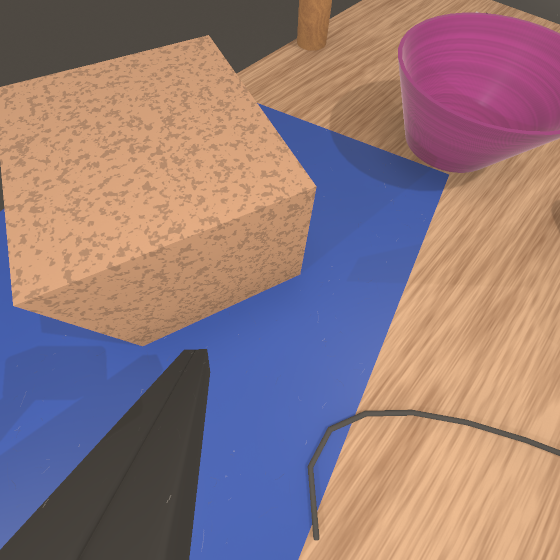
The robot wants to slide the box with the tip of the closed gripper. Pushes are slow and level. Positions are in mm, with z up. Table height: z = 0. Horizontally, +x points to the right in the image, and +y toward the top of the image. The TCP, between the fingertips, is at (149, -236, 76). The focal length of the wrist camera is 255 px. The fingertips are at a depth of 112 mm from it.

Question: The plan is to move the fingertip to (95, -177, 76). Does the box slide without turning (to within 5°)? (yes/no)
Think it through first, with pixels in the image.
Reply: The push goes from (198, 359) to (108, 242).
In the image, it goes mostly up.
The center of mass is at (174, 198). Projected to the push's height, it's at (158, 168).
The push's line passes left of the center of mass.
Pushing up, left of the center of mass, turns it clockwise.
Answer: no

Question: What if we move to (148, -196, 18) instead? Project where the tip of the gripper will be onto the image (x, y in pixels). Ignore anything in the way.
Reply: (227, 309)

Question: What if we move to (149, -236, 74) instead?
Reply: (199, 359)

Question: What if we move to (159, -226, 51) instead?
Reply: (231, 346)

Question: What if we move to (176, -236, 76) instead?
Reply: (259, 359)

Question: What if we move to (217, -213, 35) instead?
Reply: (329, 327)

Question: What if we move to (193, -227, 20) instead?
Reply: (291, 354)

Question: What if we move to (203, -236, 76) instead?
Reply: (320, 359)

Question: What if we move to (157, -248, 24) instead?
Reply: (232, 389)
